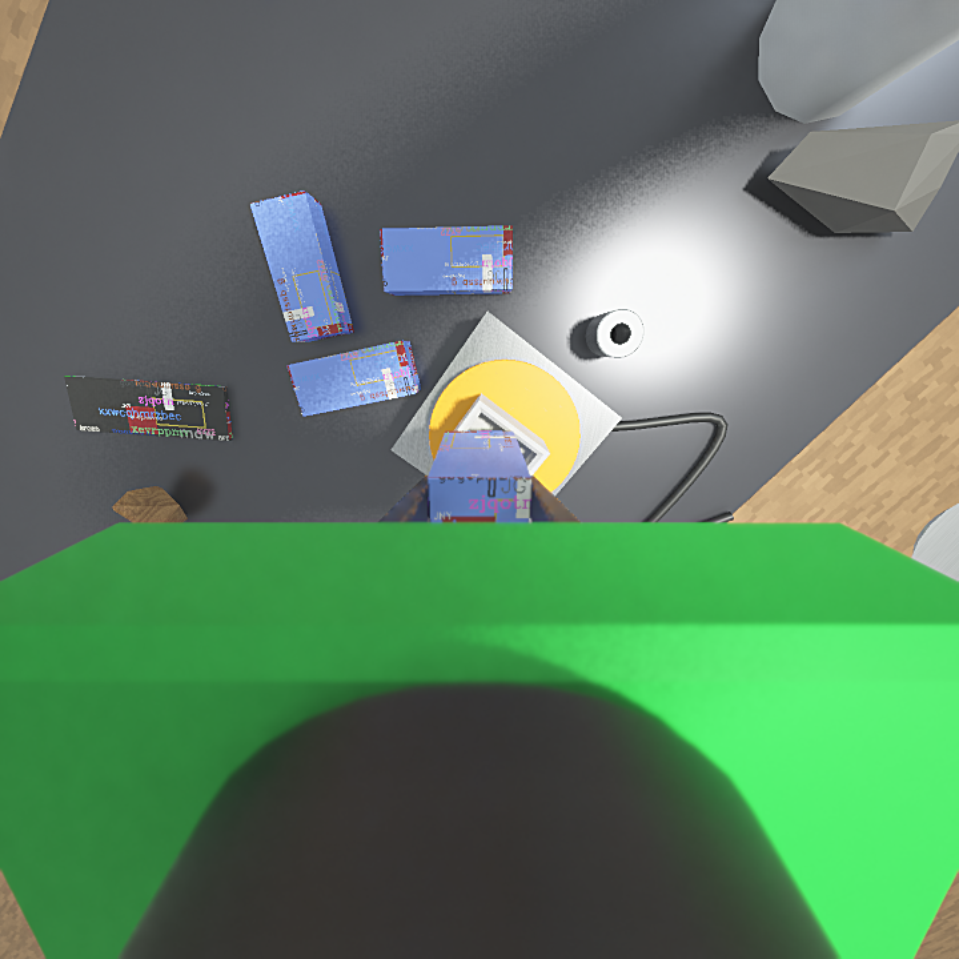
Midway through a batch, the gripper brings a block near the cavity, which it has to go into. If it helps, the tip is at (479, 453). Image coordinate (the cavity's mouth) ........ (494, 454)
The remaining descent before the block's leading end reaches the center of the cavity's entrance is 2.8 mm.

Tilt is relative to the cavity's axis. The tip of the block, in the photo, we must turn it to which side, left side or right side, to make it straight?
right
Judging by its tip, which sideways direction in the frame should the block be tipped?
Right
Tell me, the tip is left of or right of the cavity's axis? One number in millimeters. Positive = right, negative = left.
-6.9
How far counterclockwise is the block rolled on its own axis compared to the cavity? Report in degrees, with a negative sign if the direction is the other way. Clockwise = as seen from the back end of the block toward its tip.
37
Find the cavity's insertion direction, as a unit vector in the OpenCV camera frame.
[0.04, -0.30, 0.95]
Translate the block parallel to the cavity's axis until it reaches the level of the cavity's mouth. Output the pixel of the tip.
(479, 452)
